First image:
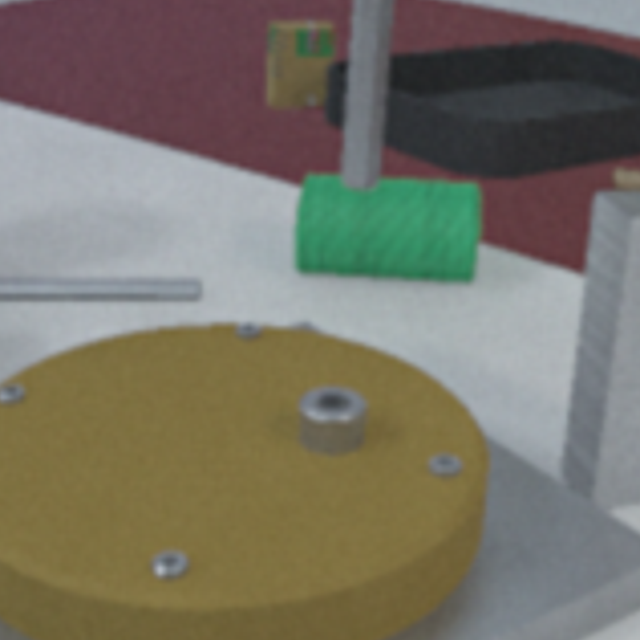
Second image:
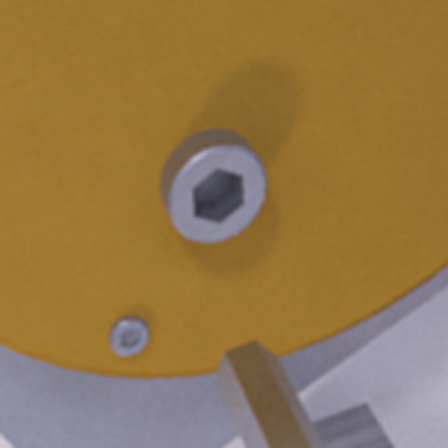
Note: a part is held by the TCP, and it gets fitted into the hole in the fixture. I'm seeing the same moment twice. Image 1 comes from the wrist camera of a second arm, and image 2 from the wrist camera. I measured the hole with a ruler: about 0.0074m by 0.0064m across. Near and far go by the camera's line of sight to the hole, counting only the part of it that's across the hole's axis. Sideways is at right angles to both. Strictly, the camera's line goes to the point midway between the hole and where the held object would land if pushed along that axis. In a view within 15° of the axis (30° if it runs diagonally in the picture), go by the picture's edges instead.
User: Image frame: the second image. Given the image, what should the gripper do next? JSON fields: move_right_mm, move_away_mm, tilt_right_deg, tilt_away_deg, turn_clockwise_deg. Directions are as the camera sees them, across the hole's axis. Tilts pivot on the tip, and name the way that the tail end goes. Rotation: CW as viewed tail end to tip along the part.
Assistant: {"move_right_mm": 6.0, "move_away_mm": -0.6, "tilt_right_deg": 0, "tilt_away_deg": -1, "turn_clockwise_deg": -20}
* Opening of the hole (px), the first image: (332, 402)
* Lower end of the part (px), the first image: (359, 185)
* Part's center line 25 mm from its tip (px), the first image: (371, 38)
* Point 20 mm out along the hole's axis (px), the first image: (335, 302)
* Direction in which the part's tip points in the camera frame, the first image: [-0.11, 0.87, 0.47]
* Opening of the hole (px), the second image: (218, 196)
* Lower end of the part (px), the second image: (245, 366)
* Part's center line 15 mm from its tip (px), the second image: (277, 433)
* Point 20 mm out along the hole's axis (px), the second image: (250, 250)
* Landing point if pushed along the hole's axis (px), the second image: (177, 227)
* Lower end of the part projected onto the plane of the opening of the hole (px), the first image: (350, 415)
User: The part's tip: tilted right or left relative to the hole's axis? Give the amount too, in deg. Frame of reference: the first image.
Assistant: Left, 1°
